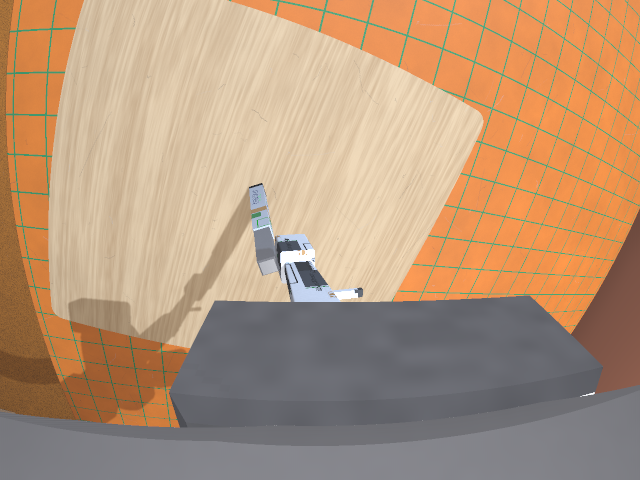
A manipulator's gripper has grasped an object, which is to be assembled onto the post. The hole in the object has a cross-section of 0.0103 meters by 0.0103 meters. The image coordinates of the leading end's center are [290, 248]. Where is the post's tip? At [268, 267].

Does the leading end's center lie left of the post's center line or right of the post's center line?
Right
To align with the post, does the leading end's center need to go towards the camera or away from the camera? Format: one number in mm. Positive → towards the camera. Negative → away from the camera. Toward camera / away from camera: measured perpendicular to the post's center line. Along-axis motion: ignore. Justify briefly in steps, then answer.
Leading end at [290, 248], post at [268, 267]
Gap along the axis ≈ 19.5 mm
Pushed straight on, it lands at [285, 229]
Its miss has a component of 33.7 px towards the camera
Scale that way ≈ 1.64 px/mm
Offset = 33.7 / 1.64 = 20.5 mm
=> -20.5
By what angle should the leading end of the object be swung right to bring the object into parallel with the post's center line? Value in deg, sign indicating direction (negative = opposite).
2
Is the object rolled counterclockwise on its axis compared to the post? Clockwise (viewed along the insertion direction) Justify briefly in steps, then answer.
Across its leading end, its midline runs from [275, 249] to [305, 247]
Matched to the post, that would run from [275, 253] to [304, 244]
So it's rolled about 15° clockwise
=> No
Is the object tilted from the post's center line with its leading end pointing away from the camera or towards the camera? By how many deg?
Away, 11 degrees
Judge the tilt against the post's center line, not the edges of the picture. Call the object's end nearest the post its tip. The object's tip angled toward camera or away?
away
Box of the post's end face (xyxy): [258, 258, 277, 275]
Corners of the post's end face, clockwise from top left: [258, 263], [273, 258], [277, 270], [263, 275]
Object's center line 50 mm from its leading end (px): [312, 298]
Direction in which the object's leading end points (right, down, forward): [-0.22, -0.31, 0.92]
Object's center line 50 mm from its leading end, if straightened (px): [309, 321]
